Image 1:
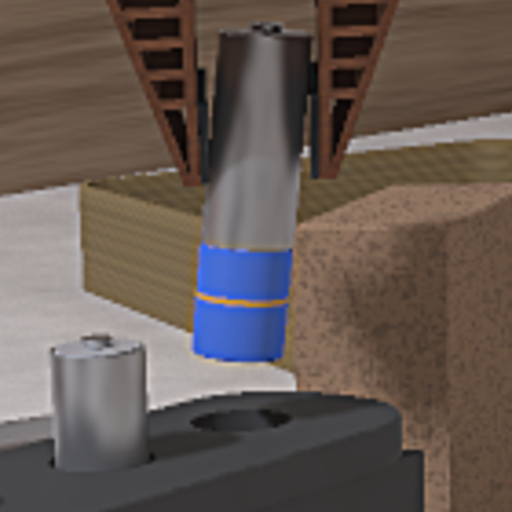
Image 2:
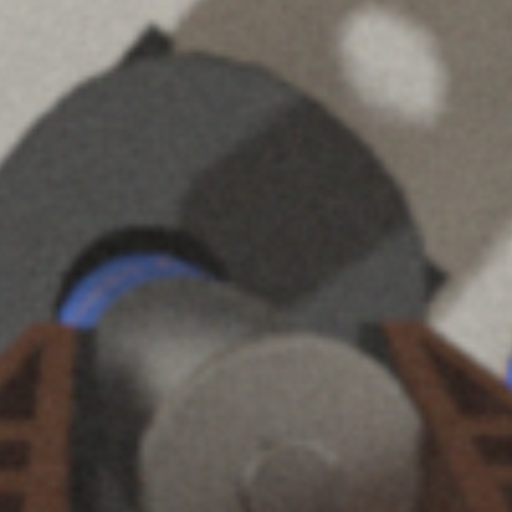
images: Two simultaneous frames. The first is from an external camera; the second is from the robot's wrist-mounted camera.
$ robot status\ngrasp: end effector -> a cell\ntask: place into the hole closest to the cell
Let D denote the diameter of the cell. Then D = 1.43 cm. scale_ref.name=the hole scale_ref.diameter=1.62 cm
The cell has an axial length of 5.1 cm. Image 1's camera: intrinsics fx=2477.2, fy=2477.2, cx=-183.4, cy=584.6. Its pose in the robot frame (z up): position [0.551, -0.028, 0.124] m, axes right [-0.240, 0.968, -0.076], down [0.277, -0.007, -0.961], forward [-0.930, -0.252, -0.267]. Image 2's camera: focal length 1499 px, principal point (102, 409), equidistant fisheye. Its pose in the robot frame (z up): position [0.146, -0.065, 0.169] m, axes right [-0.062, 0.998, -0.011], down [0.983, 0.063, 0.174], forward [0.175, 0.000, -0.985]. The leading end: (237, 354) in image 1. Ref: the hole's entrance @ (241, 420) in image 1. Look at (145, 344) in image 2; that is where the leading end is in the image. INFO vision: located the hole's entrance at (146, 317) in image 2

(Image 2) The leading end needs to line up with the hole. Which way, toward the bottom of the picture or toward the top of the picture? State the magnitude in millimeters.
1 mm up
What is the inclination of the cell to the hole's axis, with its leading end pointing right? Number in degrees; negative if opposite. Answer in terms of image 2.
-7
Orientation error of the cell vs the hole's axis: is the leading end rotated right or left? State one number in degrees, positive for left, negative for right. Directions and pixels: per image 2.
7
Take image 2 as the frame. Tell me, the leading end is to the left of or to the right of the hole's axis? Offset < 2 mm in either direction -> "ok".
ok
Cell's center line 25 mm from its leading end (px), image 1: (251, 196)
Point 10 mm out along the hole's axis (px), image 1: (239, 358)
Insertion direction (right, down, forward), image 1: [0.08, 0.96, 0.27]
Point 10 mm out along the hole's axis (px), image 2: (148, 331)
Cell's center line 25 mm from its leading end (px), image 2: (198, 397)
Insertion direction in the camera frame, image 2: [0.01, -0.17, 0.98]
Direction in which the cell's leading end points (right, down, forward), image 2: [-0.11, -0.18, 0.98]
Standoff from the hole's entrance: 11 mm
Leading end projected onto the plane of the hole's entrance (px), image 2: (143, 328)
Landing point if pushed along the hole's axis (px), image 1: (239, 421)
